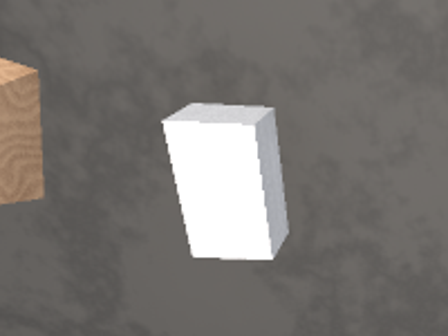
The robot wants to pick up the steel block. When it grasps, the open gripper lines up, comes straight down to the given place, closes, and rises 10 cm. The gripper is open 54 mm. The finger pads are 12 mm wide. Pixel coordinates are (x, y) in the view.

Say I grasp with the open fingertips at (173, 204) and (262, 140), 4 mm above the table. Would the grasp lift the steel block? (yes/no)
no
